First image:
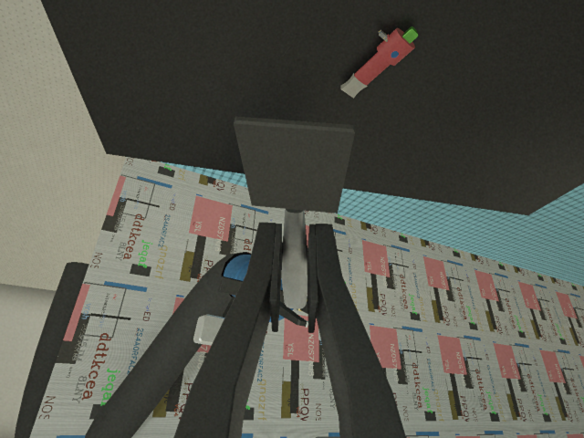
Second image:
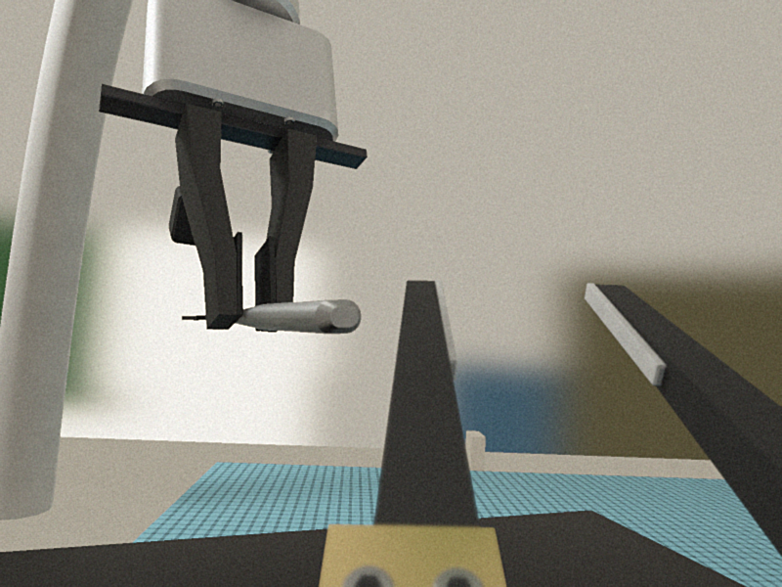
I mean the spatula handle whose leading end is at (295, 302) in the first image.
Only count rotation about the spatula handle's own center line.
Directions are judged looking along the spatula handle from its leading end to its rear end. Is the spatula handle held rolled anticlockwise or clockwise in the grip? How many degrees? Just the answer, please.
Anticlockwise, 5 deg
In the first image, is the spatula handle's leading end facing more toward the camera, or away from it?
Away
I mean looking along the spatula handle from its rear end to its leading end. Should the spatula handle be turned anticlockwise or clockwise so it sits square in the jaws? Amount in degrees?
Anticlockwise, 5 deg
